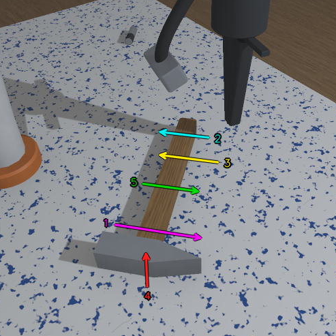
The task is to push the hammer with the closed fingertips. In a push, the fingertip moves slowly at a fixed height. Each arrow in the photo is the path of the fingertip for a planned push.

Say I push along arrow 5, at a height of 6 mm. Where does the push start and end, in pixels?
From [143, 183] to [197, 191]

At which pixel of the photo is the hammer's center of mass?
[144, 245]

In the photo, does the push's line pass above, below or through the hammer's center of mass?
Above it

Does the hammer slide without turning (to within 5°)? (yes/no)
no
